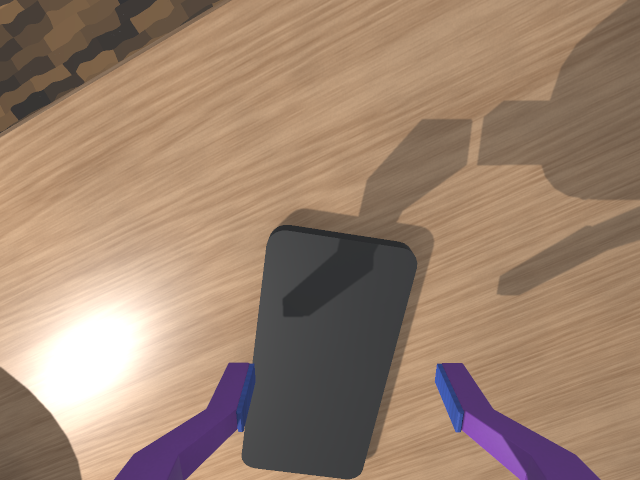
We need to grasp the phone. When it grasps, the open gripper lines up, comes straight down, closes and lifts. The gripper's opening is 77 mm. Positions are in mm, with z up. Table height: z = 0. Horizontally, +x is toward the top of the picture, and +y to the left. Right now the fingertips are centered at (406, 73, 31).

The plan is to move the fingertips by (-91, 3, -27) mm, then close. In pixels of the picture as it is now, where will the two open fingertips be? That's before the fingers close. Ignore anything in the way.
(266, 470) and (400, 471)

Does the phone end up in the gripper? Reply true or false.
false

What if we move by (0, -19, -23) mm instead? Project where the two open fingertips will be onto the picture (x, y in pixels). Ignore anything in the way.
(301, 339) and (459, 340)
